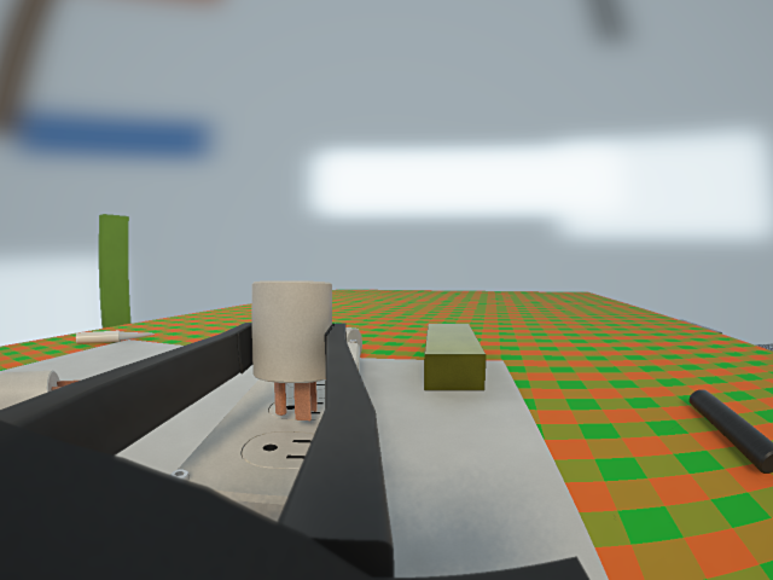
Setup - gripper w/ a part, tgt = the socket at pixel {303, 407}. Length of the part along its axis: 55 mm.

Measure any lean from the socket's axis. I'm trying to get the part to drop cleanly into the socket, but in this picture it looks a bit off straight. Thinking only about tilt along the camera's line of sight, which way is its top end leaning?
Away from the camera
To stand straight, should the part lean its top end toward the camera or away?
toward
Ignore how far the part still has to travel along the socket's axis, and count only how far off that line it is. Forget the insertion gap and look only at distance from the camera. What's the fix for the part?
Move it away from the camera.
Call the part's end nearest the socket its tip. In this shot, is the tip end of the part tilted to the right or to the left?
It's tilted to the left.
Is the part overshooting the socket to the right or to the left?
left
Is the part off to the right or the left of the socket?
It's off to the left.
